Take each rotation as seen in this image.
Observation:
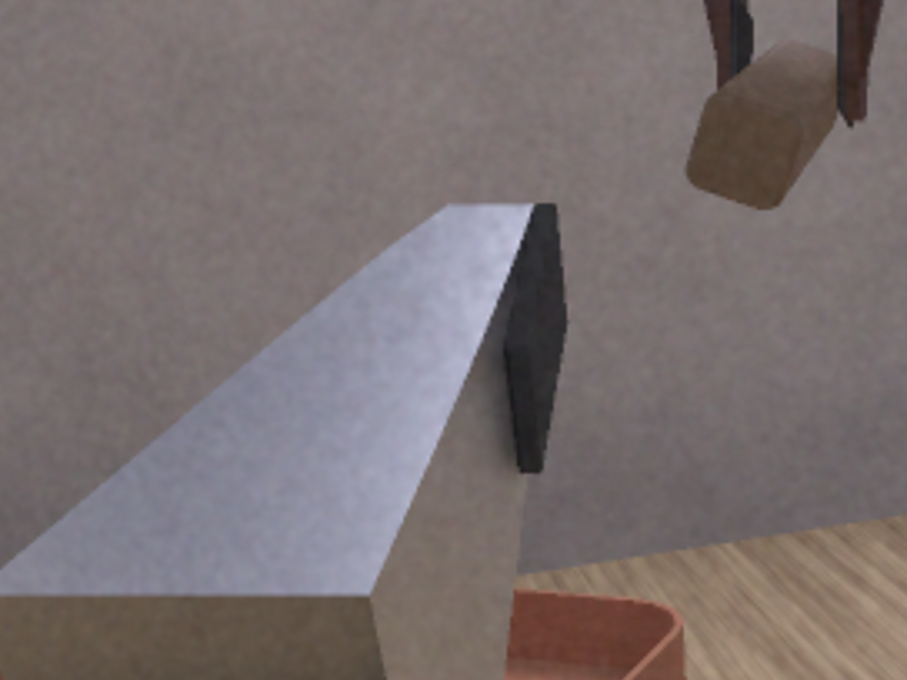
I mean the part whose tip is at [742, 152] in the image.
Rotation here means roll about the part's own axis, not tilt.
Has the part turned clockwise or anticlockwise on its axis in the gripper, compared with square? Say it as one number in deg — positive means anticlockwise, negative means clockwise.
-20

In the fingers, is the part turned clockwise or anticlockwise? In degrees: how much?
20 deg clockwise
